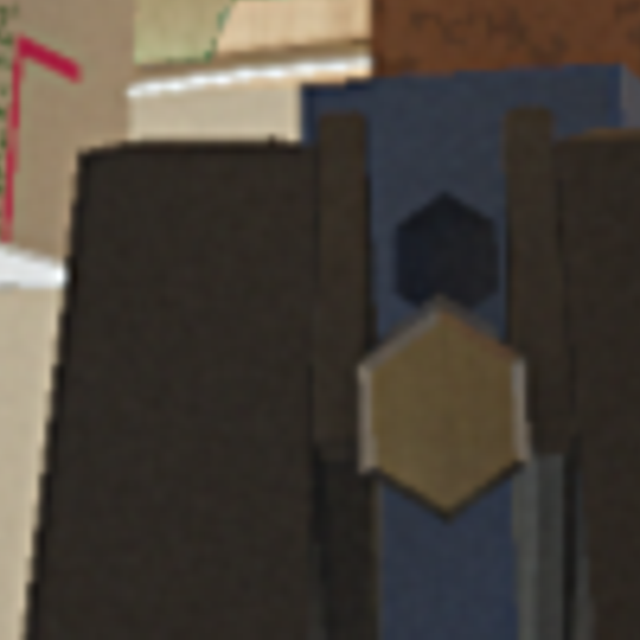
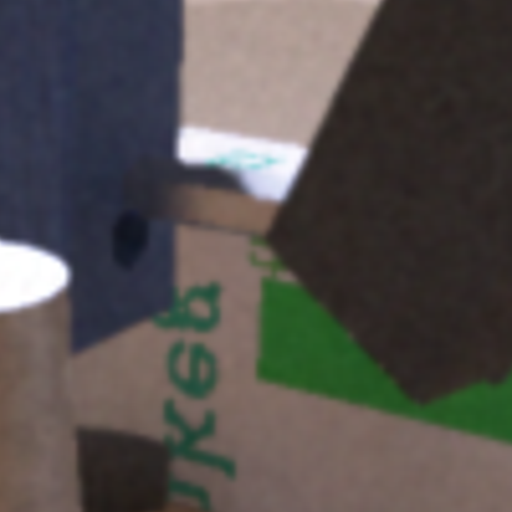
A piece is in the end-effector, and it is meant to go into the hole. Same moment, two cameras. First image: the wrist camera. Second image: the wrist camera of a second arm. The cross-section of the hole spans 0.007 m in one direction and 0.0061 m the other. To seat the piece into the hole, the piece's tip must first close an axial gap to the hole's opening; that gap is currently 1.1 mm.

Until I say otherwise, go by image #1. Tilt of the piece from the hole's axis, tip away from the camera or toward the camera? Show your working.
Tip at (441, 357)
50 mm back along its center line: (443, 401)
If it were straight, that would be at (101, 259)
The difference has a component of 351.6 px toward the camera
At about 25.25 px/mm, that's 351.6 / 25.25 = 13.9 mm
Its tail end leans asin(13.9 / 50) = 16° that way, so its tip points away from the camera
=> away
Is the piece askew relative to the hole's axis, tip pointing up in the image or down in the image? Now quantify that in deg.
up, 1°
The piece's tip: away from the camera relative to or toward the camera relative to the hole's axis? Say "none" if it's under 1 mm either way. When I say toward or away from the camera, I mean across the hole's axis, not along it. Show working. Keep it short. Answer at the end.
Image #1: tip at (441, 357), hole at (445, 258)
Image #2: tip at (142, 186), hole at (131, 235)
Let g be the gap along the axis, d the offset away from image #1's camera, and s the offset downward in image #1
s ≈ 4.8 mm
In image #1 it looks -1.5 mm out along the axis: 0.28 g + 0.96 d - 0.06 s = -1.5
In image #2 it looks 0.1 mm out along the axis: 0.85 g + 0.53 d = 0.1
Solving: g = 1.1 mm, d = -1.6 mm
=> toward
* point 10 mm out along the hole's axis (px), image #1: (397, 238)
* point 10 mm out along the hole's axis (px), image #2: (219, 253)
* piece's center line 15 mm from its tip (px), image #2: (253, 203)
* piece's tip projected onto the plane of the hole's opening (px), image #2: (132, 184)
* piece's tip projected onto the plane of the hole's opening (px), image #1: (447, 359)
